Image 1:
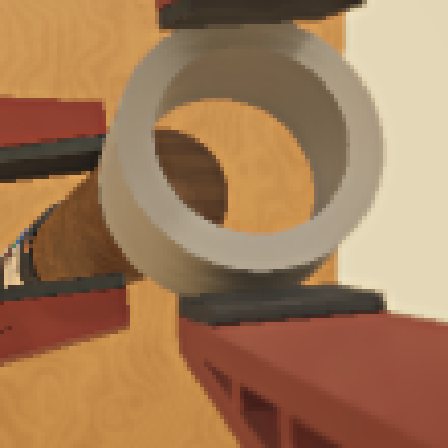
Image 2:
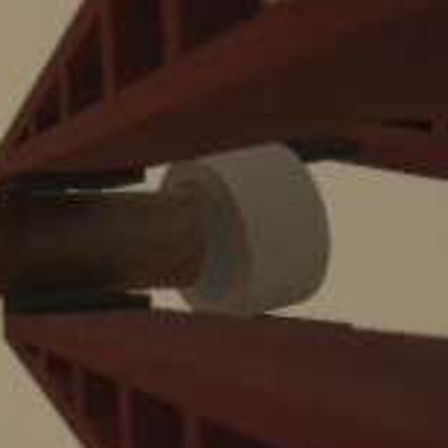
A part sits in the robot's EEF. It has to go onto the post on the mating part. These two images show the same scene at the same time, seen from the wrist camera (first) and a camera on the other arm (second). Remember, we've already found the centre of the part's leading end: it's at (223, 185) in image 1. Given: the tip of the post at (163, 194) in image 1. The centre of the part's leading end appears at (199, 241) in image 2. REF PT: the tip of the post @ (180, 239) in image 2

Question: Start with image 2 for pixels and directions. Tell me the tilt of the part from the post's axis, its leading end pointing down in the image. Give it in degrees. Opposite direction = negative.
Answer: +10.8
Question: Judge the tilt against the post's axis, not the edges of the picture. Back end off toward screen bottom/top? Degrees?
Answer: Toward screen top, 10.8°
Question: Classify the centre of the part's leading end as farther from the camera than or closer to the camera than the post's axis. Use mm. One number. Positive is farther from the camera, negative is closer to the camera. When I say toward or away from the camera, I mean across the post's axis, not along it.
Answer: +5.4
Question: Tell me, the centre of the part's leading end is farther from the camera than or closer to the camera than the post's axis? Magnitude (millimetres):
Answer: 5.4 mm farther
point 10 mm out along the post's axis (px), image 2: (238, 237)
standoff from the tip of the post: 6.2 mm
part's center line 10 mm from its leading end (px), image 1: (243, 153)
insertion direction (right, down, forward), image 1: [-0.17, 0.13, 0.98]
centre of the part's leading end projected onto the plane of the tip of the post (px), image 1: (210, 193)
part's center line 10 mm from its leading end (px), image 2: (253, 227)
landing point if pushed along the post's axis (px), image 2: (163, 242)
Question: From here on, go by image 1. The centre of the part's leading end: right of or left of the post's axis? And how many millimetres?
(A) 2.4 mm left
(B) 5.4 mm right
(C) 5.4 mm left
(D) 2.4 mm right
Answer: B
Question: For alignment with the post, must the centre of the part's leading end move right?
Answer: no
